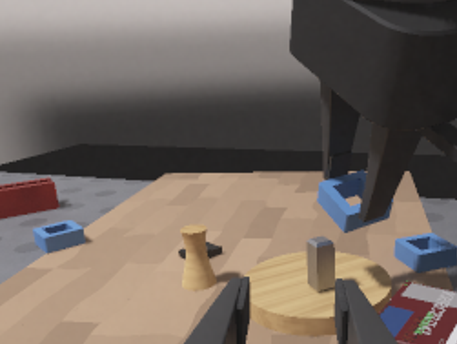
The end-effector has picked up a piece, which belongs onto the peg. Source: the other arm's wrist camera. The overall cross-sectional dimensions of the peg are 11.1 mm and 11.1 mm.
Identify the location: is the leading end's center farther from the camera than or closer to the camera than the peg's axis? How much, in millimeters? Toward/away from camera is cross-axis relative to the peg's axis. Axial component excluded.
Hard to tell from this view: somewhere between 4.0 mm farther and 16.0 mm farther. I'd look again from closer, or from another side.
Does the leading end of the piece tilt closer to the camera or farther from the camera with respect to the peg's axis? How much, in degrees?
22.8 degrees farther
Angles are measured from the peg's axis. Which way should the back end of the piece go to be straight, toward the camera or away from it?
Away from the camera, by 22.8°.
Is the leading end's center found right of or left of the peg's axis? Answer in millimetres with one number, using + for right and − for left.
+17.7
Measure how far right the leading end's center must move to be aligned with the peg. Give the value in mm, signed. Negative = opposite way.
-17.7
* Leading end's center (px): (352, 209)
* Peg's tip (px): (320, 239)
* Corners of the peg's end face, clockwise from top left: (310, 238), (322, 235), (330, 240), (317, 243)
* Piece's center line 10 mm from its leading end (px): (355, 195)
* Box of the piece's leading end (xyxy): [315, 187, 390, 233]
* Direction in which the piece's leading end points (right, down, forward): [-0.06, 0.75, 0.65]
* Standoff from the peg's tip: 12.9 mm
